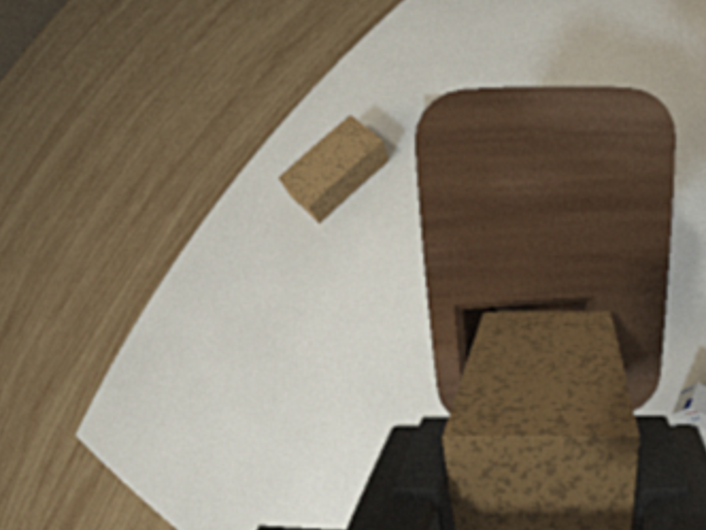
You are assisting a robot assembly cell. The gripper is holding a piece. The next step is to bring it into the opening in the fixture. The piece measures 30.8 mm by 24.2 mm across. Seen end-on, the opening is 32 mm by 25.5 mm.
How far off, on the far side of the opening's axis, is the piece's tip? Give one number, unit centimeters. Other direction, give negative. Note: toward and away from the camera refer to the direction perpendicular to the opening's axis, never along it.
-0.04
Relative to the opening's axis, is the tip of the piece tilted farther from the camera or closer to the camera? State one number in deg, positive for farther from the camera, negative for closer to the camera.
2.6
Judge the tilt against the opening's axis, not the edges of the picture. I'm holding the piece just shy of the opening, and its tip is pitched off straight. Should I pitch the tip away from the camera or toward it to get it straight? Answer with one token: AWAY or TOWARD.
TOWARD
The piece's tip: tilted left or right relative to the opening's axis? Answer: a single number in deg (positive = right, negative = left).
7.6
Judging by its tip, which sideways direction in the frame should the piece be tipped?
Left
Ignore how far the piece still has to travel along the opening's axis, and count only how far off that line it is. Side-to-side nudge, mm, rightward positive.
-4.9 mm
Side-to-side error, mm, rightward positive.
4.9 mm
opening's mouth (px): [526, 352]
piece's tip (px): [547, 356]
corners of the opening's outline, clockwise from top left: [462, 311], [587, 304], [586, 391], [469, 399]
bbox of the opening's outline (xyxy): [462, 304, 587, 399]
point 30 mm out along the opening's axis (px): [539, 409]
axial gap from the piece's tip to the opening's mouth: 0.63 cm
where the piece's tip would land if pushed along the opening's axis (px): [544, 346]
